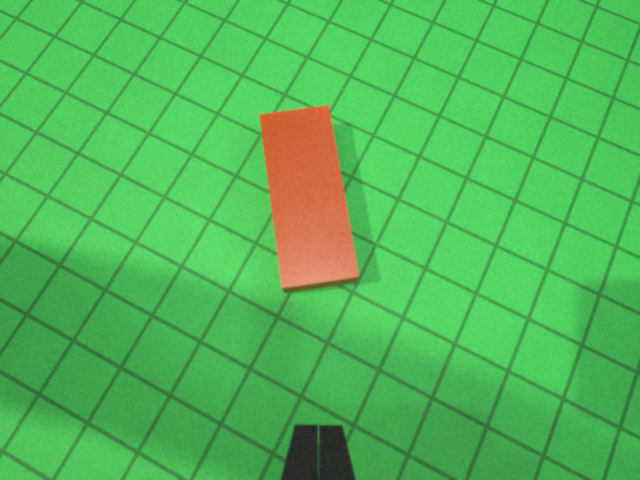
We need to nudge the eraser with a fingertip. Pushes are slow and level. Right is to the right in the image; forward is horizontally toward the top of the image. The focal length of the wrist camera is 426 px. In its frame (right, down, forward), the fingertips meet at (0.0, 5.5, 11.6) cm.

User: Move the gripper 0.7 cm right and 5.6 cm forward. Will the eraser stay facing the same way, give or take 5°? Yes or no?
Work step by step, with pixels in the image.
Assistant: The push goes from (318, 441) to (341, 242).
In the image, it goes mostly up.
The center of mass is at (307, 198).
The push's line passes right of the center of mass.
Pushing up, right of the center of mass, turns it counterclockwise.
Answer: No

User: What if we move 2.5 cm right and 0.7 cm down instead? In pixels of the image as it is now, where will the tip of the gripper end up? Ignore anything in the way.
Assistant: (406, 436)

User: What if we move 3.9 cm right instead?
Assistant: (462, 441)
